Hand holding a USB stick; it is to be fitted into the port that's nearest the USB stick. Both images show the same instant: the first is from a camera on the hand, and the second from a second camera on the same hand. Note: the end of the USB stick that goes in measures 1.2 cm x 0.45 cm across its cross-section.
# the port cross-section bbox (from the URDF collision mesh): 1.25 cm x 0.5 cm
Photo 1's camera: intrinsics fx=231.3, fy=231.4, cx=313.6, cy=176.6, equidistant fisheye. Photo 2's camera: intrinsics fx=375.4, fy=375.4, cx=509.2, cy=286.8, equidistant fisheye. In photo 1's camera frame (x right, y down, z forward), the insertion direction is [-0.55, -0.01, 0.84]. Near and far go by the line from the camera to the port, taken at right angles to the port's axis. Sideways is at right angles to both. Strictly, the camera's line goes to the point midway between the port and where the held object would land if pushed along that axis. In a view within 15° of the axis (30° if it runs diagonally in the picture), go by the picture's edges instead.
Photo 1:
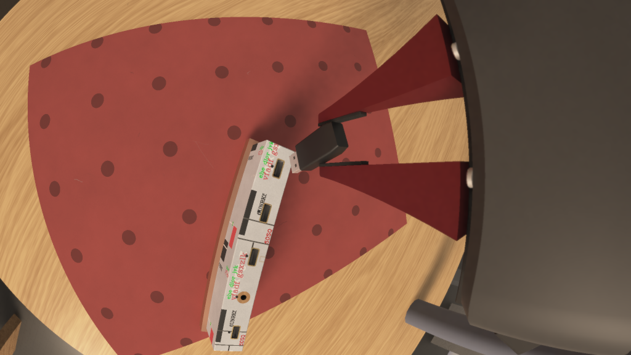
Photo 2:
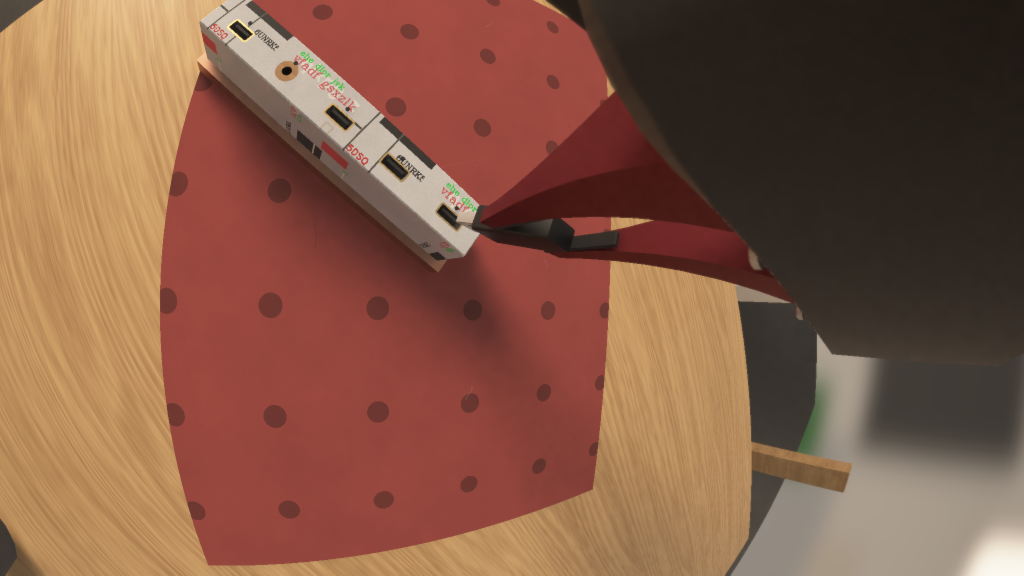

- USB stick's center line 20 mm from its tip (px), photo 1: x=310, y=153
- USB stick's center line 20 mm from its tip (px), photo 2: x=503, y=226
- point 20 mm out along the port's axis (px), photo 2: x=470, y=209
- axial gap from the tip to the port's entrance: 15.4 mm
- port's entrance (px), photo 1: x=278, y=168

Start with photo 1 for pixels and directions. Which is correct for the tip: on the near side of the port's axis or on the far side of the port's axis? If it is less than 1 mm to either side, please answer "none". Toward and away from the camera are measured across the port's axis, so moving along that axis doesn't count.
far side
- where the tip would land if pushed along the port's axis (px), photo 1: x=283, y=165
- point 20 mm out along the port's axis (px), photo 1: x=291, y=168

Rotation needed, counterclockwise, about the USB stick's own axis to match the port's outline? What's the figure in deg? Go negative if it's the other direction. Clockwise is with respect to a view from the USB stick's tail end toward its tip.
-20
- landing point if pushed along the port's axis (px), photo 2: x=451, y=226
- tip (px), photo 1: x=293, y=164

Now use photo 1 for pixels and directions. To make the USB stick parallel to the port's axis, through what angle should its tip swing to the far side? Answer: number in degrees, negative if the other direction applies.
7

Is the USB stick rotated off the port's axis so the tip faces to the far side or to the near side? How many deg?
7 degrees to the near side
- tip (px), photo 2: x=467, y=221
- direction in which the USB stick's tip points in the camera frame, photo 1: [-0.59, 0.31, 0.74]

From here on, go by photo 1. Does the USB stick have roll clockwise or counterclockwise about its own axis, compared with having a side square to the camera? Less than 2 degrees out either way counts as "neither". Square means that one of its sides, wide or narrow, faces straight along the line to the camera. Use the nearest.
clockwise
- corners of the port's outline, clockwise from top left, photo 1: x=278, y=159, x=284, y=161, x=279, y=178, x=272, y=175
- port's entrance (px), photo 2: x=449, y=217
